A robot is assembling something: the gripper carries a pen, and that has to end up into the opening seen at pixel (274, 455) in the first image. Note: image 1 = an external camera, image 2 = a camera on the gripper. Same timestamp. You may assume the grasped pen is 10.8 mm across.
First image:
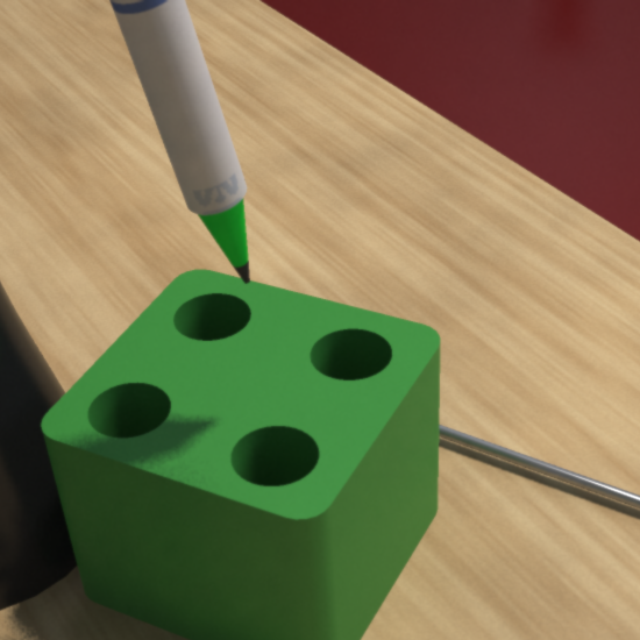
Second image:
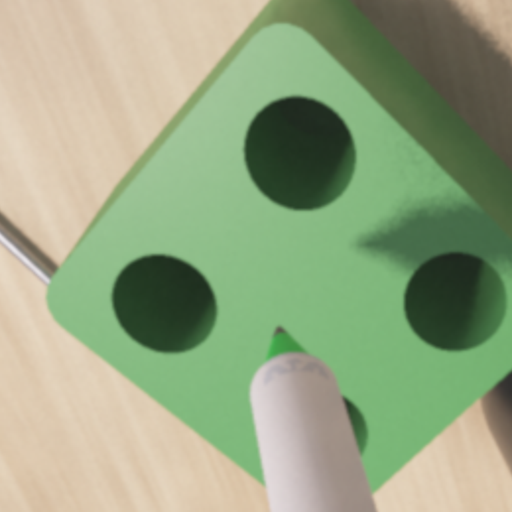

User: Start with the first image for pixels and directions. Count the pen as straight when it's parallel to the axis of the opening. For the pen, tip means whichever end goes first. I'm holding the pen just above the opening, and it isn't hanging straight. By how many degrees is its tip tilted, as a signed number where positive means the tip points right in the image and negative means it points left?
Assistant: 11°
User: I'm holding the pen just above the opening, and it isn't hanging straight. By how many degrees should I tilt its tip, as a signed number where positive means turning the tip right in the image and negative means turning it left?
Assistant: -11°
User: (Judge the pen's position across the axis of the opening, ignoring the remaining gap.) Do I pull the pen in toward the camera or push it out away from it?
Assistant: Pull it in toward the camera, 15 mm.
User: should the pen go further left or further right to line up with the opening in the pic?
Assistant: further right
